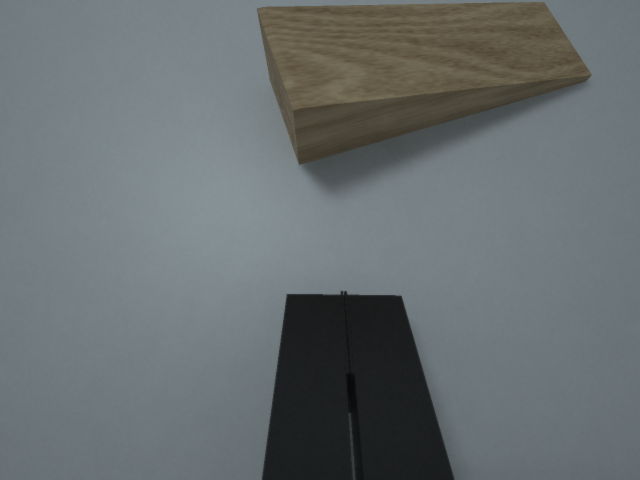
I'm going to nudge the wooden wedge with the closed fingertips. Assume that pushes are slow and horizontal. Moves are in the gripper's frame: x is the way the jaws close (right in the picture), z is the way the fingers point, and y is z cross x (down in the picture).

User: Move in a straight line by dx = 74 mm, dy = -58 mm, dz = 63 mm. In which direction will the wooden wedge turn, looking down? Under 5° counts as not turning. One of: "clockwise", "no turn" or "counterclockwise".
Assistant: counterclockwise
